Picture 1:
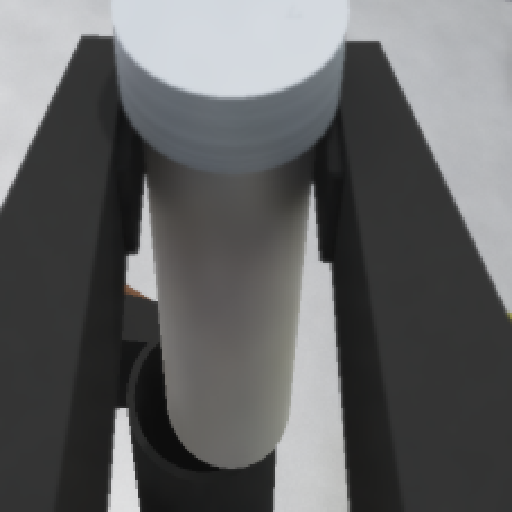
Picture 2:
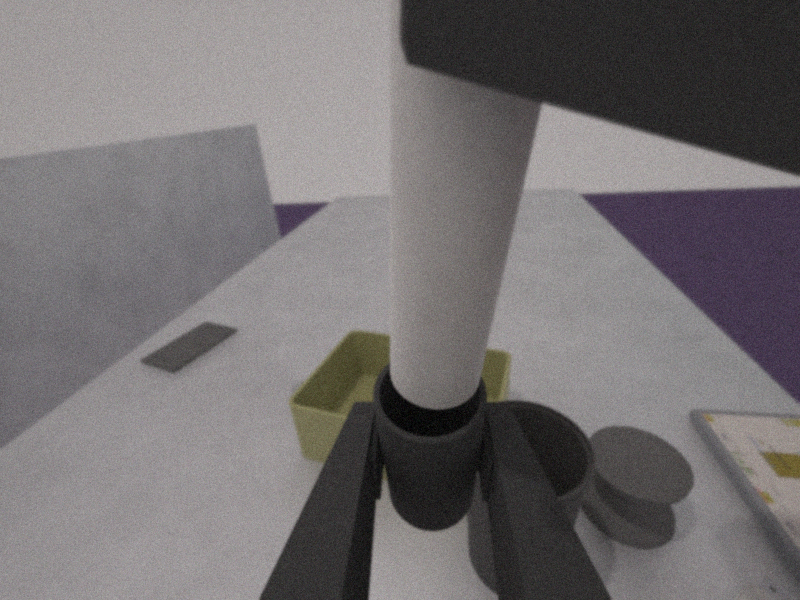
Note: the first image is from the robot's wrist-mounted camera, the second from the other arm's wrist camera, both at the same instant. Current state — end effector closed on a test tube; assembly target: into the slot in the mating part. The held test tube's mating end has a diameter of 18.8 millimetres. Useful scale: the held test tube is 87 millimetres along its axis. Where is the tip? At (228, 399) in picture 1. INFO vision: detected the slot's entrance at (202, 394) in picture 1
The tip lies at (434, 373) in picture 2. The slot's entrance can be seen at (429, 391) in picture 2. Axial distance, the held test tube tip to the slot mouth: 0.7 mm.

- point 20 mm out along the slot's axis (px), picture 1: (199, 321)
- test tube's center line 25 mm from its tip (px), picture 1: (228, 318)
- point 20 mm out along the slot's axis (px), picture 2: (428, 320)
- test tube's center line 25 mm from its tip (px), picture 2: (444, 280)
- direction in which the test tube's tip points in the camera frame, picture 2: [-0.01, 0.76, 0.65]
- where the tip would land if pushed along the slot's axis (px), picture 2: (434, 376)
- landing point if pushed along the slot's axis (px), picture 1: (228, 401)

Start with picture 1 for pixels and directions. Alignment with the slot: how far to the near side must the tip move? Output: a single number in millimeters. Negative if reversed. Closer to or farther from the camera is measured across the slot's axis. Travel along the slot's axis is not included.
-1

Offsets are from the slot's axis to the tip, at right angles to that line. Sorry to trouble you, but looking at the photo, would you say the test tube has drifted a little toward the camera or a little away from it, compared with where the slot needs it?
toward

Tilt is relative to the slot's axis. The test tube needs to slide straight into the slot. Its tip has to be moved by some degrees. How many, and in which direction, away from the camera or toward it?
4.1 degrees, toward the camera.

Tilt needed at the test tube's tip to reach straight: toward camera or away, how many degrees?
Toward, 4.1°

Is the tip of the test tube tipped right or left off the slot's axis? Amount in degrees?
left, 0.1°

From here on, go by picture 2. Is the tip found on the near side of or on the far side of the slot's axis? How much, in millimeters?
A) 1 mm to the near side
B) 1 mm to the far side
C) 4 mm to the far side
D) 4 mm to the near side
C

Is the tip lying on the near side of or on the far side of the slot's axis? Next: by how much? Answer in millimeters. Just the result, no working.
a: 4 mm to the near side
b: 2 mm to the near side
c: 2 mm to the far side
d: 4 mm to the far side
d
